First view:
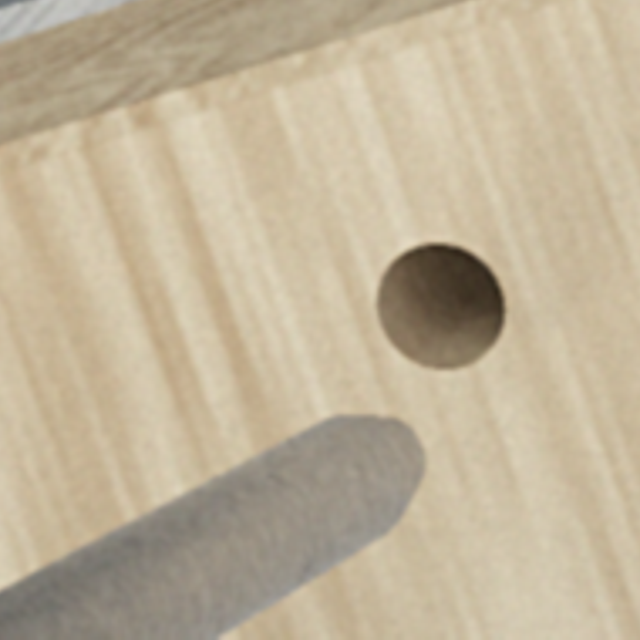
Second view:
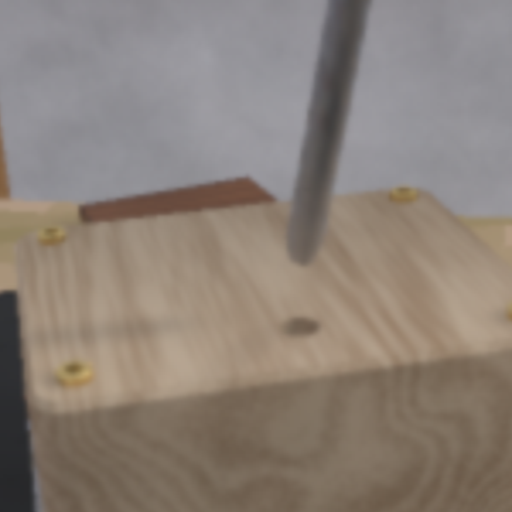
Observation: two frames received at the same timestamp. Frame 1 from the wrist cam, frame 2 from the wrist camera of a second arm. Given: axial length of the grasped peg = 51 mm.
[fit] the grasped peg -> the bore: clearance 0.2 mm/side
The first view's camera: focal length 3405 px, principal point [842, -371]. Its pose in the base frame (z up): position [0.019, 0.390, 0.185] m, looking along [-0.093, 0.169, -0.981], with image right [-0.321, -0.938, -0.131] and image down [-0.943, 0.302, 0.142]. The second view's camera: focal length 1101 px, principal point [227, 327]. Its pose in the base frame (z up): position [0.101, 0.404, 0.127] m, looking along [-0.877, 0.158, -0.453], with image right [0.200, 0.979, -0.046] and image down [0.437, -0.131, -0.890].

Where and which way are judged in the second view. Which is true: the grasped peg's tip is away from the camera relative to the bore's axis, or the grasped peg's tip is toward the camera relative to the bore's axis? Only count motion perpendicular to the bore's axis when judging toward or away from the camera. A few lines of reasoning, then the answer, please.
The second view: tip at [301, 258], bore at [299, 327]
The first view: tip at [386, 459], bore at [440, 306]
Let g be the gap along the axis, d the offset away from the second view's camera, and s the offset to the right in the second view
s ≈ 0.3 mm
In the second view it looks 8.0 mm out along the axis: 0.89 g + 0.45 d = 8.0
In the first view it looks 1.6 mm across the axis (right is positive): 0.64 d - 0.77 s = 1.6
Solving: g = 7.5 mm, d = 2.9 mm
Answer: Away

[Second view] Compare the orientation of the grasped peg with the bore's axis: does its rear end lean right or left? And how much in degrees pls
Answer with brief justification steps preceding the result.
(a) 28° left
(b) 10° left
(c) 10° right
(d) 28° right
Tip at [301, 258]
20 mm back along its center line: [330, 99]
If it were straight, that would be at [298, 89]
The difference has a component of 32.3 px right
At about 9.31 px/mm, that's 32.3 / 9.31 = 3.5 mm
Its rear end leans asin(3.5 / 20) = 10° that way, so its tip points left
Answer: c

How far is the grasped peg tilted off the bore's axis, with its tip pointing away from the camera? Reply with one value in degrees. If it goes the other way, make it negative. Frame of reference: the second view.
8
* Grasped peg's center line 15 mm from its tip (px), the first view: [171, 581]
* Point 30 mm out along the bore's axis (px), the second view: [294, 74]
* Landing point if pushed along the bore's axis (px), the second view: [302, 316]
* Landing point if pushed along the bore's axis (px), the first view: [439, 381]

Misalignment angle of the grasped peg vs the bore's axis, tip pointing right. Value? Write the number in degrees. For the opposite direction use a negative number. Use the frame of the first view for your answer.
11

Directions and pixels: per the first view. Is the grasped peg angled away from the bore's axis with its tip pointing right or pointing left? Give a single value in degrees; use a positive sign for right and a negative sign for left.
11
